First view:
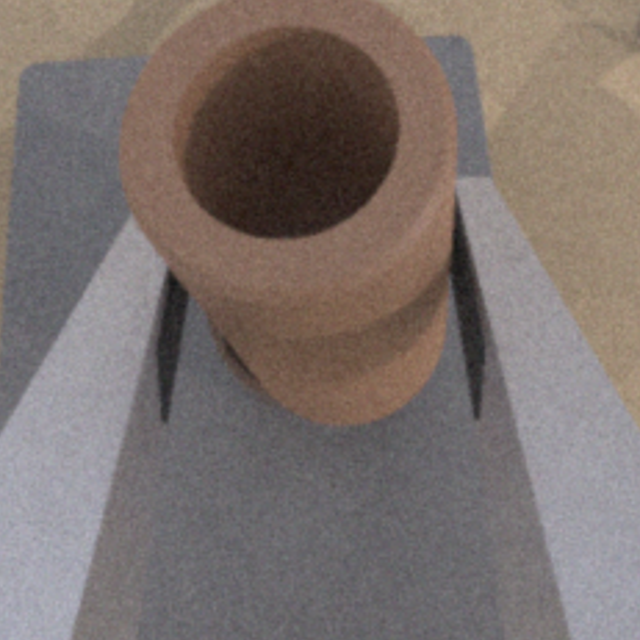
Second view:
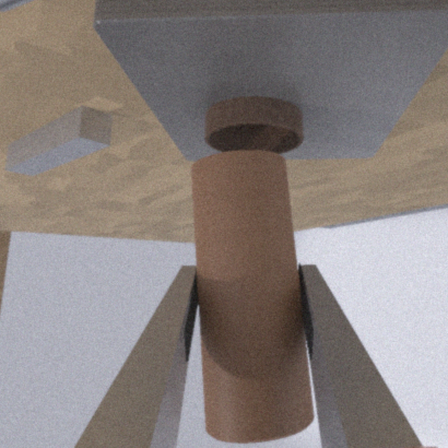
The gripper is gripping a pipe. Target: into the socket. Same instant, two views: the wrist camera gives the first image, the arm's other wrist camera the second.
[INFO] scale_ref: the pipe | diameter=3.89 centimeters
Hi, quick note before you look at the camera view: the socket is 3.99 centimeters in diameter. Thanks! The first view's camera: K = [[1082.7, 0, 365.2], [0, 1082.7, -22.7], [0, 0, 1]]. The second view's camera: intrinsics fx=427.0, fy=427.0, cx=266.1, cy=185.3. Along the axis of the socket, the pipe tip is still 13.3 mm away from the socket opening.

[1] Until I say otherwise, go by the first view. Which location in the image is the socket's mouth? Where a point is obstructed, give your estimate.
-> [311, 293]
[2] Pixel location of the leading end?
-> [344, 316]
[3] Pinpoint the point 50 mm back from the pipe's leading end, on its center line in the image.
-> [321, 243]
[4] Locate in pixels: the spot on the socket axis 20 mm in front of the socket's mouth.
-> [310, 268]
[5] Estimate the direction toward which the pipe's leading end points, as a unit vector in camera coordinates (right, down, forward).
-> [0.05, 0.49, 0.87]
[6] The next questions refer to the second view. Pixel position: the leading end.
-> [238, 165]
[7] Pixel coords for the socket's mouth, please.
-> [254, 141]
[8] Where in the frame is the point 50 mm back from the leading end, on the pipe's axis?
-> [249, 290]
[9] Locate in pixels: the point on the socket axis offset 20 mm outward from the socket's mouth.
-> [254, 186]
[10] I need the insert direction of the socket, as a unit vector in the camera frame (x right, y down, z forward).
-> [-0.01, -0.97, 0.24]
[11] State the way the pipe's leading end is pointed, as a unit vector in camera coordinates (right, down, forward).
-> [-0.10, -0.97, 0.24]
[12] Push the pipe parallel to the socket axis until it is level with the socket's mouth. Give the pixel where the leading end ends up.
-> [238, 135]
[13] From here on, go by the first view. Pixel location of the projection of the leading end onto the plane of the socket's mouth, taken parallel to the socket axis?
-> [343, 331]
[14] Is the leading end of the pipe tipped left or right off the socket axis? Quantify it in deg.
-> Right, 5 degrees
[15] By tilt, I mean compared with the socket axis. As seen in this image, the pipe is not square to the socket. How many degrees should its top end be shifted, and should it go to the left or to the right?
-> 5 degrees, to the right
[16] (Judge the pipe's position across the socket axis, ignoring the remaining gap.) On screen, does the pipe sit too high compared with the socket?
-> No
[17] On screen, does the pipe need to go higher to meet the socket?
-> Yes
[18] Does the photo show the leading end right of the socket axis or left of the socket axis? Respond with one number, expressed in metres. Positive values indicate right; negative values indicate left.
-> 0.0067
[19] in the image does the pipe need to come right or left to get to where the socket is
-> left
